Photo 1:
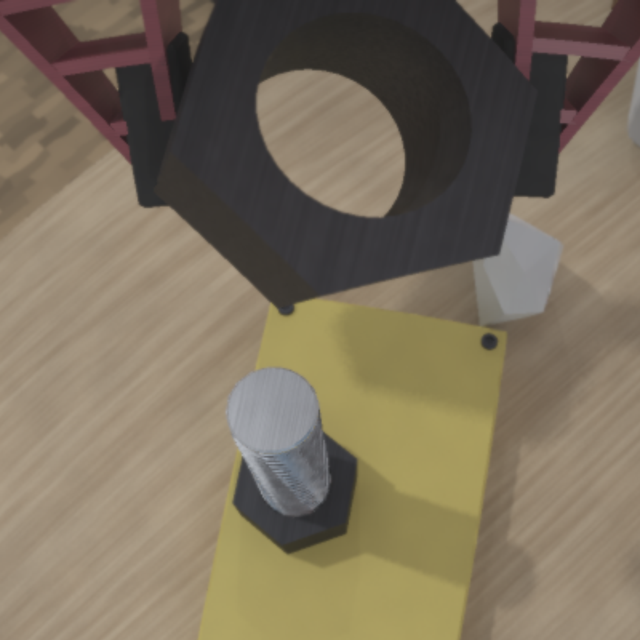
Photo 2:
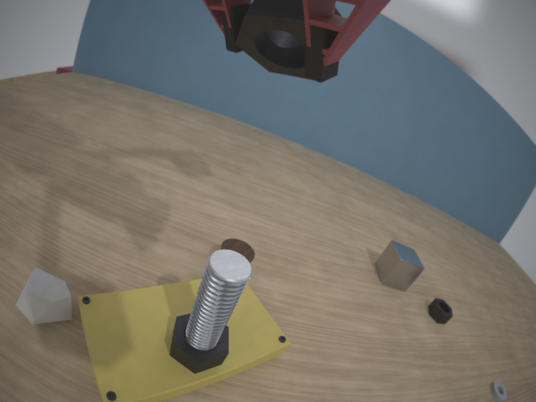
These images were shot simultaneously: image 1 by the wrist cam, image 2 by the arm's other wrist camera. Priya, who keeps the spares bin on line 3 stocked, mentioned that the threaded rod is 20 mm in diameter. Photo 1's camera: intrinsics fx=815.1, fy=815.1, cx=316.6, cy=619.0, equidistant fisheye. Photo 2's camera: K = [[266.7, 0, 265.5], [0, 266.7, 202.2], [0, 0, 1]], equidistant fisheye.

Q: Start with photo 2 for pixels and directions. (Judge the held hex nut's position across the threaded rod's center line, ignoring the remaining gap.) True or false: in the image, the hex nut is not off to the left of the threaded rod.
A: False
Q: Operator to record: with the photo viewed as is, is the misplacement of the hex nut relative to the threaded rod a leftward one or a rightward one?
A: Leftward
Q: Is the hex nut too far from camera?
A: Yes
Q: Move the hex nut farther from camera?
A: No
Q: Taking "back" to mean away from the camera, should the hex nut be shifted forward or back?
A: forward
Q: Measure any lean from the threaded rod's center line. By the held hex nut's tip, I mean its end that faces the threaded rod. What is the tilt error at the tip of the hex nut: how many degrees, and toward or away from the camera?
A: 29.1° toward the camera
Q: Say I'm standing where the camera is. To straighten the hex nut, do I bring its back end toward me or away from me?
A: Toward
